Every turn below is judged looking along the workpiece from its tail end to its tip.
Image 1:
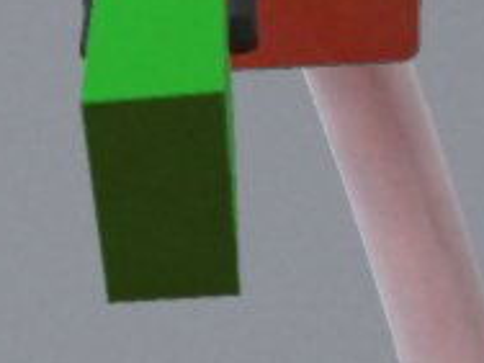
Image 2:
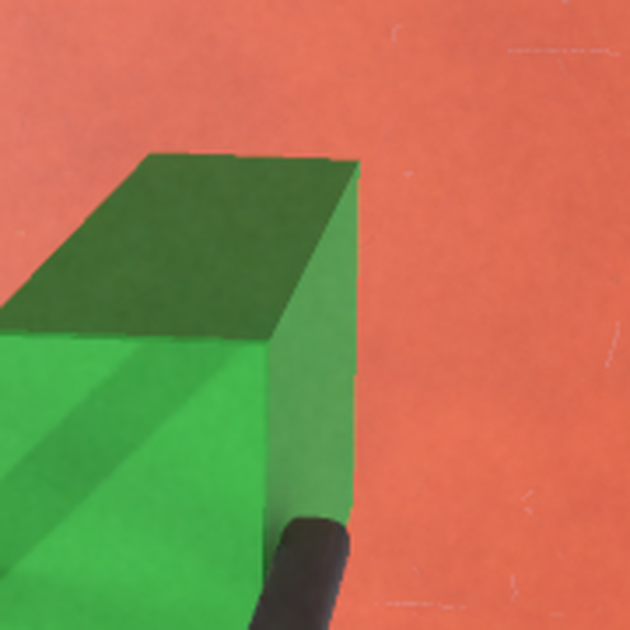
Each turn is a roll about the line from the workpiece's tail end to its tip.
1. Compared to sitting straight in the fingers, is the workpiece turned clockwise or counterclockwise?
Clockwise

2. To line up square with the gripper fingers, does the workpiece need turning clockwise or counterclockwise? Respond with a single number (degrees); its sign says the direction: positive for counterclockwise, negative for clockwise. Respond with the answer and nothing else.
+2
